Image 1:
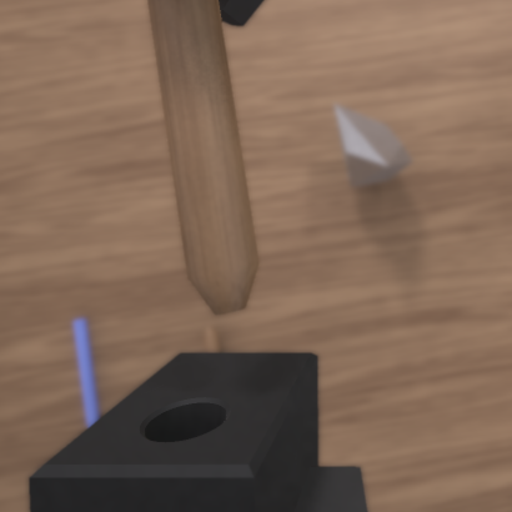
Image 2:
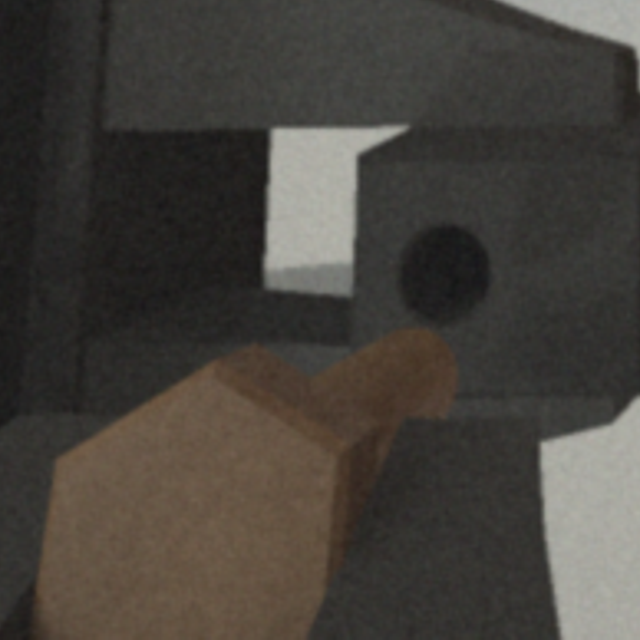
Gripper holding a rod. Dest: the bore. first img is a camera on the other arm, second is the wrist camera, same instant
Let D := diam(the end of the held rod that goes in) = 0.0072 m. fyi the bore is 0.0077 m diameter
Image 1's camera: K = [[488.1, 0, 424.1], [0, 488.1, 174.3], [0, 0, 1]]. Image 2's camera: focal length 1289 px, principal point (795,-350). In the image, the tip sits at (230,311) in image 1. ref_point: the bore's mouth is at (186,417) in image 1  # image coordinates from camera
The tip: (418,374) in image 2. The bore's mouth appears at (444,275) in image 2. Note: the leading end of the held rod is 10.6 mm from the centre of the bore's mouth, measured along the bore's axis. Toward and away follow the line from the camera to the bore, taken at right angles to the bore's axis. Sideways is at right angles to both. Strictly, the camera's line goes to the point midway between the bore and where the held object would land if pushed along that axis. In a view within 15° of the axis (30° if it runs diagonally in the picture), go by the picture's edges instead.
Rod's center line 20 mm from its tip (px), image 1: (202,127)
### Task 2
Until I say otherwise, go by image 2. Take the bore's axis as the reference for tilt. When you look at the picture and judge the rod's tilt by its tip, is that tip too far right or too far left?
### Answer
The tip is too far left.
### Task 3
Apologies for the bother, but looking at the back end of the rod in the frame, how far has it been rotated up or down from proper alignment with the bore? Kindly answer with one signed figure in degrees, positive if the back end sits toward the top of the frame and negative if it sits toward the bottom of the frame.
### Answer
+11.0°
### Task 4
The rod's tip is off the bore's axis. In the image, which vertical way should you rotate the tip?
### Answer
Up
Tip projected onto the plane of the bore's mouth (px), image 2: (461,327)
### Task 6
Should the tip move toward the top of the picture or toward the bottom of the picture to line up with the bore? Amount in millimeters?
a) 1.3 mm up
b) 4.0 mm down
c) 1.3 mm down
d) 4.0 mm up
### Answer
d
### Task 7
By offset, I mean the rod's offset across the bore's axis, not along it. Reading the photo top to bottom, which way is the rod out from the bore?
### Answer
Toward the bottom
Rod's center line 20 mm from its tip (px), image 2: (355,423)
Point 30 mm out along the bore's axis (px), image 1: (180,125)
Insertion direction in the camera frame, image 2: [0.06, 0.18, 0.98]
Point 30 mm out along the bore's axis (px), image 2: (287,417)
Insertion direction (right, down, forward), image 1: [0.00, 1.00, 0.05]
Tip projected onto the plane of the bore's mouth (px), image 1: (232,409)
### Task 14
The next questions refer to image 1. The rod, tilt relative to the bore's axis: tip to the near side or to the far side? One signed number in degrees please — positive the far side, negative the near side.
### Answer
-11.6
